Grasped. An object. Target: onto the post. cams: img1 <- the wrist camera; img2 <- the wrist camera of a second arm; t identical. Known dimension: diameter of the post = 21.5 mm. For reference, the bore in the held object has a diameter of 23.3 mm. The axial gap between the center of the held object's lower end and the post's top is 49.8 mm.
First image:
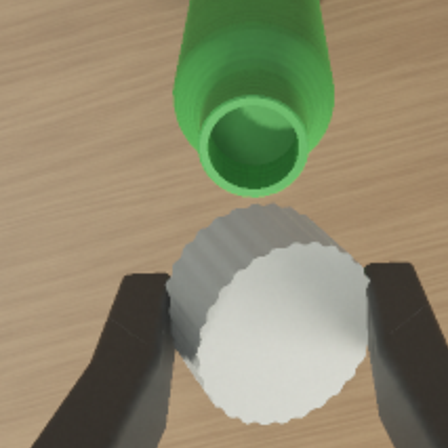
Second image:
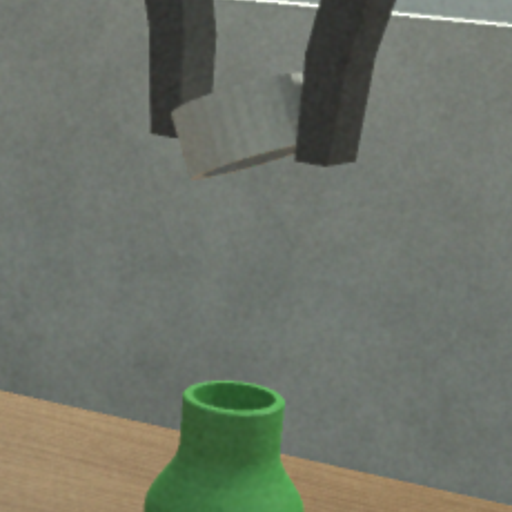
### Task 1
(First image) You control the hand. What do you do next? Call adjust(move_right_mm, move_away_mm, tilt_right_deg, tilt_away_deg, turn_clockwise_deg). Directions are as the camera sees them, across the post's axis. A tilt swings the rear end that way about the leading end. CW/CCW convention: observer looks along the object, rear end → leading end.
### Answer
adjust(0.3, -0.5, -25, 2, 0)
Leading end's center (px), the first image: (249, 289)
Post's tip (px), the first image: (253, 147)
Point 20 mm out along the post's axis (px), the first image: (252, 195)
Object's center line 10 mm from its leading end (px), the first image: (278, 322)
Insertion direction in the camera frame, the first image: [0.02, -0.29, 0.96]
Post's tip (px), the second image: (234, 396)
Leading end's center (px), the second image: (256, 160)
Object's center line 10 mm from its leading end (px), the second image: (243, 111)
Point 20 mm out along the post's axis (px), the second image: (241, 304)
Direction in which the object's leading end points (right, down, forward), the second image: [0.27, 0.96, 0.05]
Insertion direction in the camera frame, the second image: [-0.07, 0.95, 0.31]
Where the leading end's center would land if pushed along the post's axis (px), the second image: (236, 396)
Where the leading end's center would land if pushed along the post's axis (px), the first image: (251, 149)

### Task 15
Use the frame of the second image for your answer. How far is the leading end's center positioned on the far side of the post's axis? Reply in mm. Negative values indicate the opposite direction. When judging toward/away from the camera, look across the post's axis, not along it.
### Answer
0
